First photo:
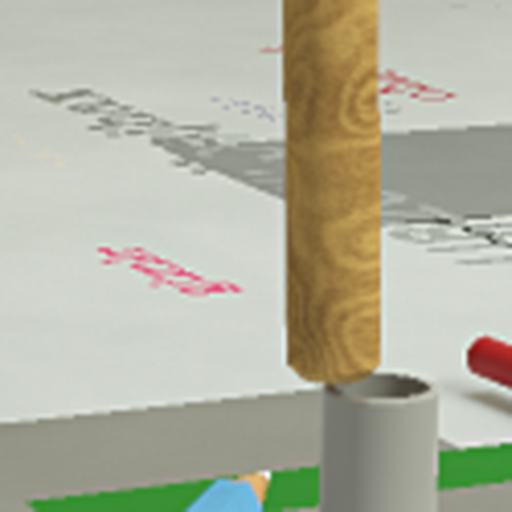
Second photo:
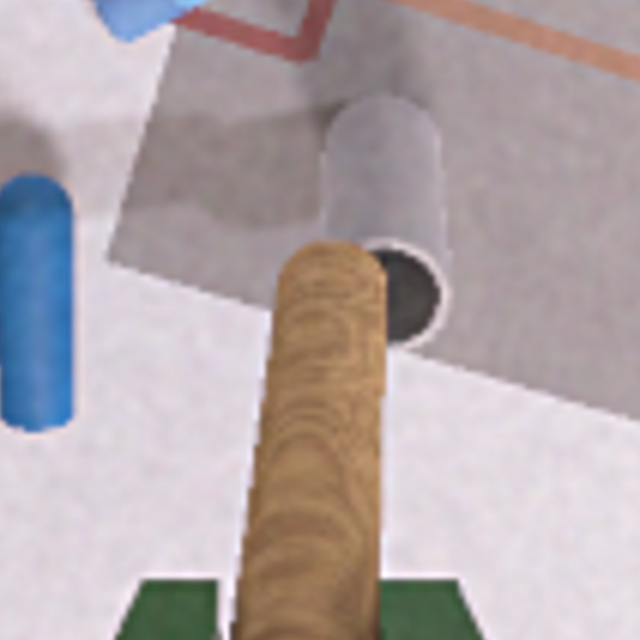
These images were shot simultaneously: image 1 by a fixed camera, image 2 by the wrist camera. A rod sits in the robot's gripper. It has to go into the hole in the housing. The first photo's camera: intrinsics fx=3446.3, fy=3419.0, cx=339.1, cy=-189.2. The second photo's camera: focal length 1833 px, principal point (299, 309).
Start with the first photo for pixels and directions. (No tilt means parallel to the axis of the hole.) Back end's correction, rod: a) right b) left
a
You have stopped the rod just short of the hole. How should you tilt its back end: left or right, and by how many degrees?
Right, 2.0°
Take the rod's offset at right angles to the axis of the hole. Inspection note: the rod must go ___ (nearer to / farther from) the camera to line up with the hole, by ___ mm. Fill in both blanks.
Farther from, 2.6 mm
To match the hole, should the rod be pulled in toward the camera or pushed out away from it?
Pushed out
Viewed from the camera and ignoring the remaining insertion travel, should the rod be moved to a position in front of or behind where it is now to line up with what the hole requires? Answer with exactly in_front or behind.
behind
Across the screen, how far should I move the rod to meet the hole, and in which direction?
6.9 mm to the right
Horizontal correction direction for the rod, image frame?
right
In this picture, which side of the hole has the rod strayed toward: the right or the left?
It has strayed toward the left.
